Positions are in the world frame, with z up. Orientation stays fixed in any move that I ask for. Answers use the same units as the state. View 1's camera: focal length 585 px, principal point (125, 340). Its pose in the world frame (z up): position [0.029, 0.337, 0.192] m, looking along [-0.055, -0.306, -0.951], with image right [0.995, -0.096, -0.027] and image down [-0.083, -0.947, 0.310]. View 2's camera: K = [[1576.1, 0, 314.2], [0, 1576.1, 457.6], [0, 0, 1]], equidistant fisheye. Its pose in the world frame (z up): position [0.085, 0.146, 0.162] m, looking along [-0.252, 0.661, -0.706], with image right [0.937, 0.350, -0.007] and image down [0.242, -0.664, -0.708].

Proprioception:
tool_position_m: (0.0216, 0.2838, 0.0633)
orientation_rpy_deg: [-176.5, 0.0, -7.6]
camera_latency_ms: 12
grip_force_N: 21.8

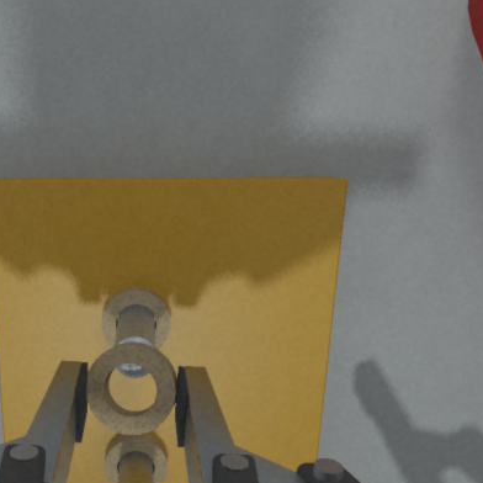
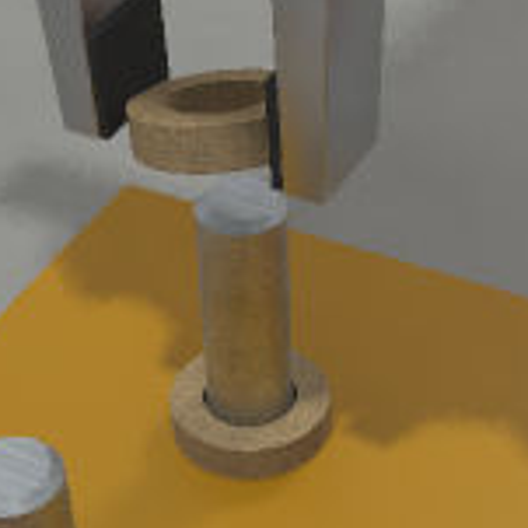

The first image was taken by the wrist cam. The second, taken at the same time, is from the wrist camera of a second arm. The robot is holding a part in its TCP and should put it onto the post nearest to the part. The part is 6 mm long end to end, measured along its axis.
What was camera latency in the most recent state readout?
12 ms
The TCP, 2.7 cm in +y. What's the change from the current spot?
(0.0000, 0.0270, 0.0000)
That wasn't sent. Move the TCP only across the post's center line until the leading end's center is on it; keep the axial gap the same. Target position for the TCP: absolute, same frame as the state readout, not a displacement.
(0.0219, 0.2869, 0.0633)
